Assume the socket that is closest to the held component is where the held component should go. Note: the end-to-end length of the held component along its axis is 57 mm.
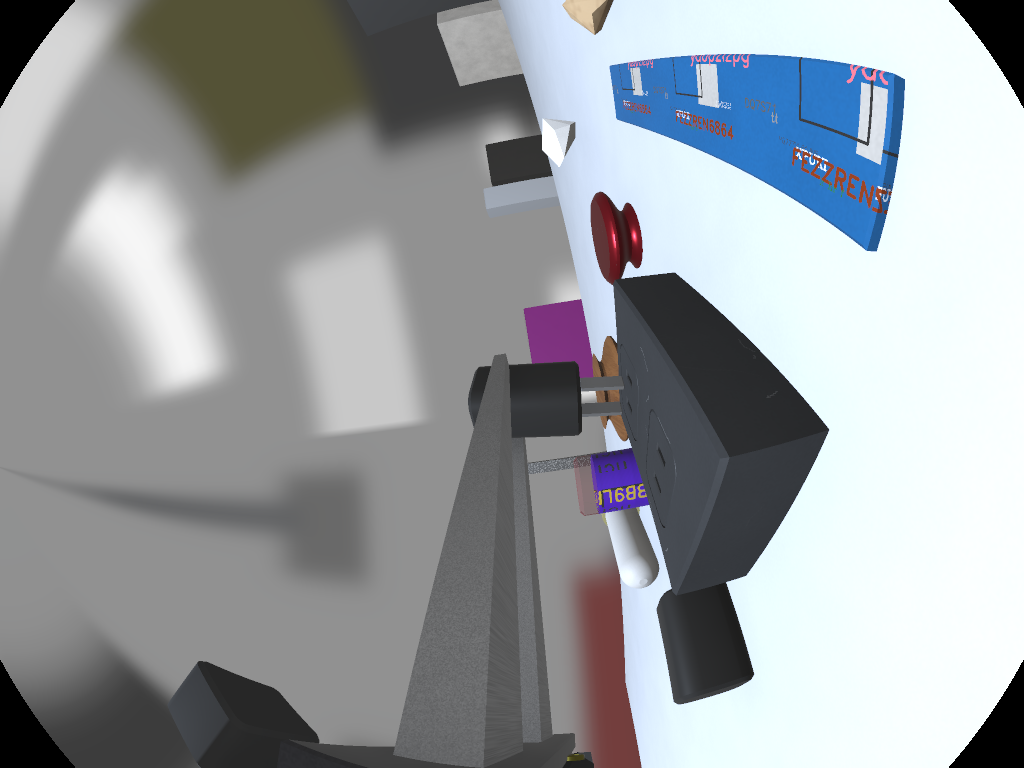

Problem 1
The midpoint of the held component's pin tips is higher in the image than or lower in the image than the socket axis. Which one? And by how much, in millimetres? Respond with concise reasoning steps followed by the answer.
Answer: Tip at (622, 395), socket at (629, 392)
Gap along the axis ≈ 2.2 mm
Pushed straight in, it lands at (628, 394)
Its miss has a component of 1.8 px toward the bottom of the picture
Scale that way ≈ 2.65 px/mm
Offset = 1.8 / 2.65 = 0.7 mm
=> 0.7 mm lower

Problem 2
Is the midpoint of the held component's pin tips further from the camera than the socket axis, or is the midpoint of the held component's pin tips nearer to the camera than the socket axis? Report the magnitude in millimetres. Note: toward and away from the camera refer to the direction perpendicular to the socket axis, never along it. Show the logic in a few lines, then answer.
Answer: Tip at (622, 395), socket at (629, 392)
Gap along the axis ≈ 2.2 mm
Pushed straight in, it lands at (628, 394)
Its miss has a component of 1.3 px further from the camera
Scale that way ≈ 0.49 px/mm
Offset = 1.3 / 0.49 = 2.7 mm
=> 2.7 mm further

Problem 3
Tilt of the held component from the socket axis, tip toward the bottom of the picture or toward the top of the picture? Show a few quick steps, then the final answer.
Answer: Tip at (622, 395)
50 mm back along its center line: (493, 401)
If it were straight, that would be at (493, 415)
The difference has a component of 13.6 px toward the top of the picture
At about 2.57 px/mm, that's 13.6 / 2.57 = 5.3 mm
Its rear end leans asin(5.3 / 50) = 6° that way, so its tip points toward the bottom of the picture
=> down
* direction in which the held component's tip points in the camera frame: [0.99, -0.05, -0.15]
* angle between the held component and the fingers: 95°
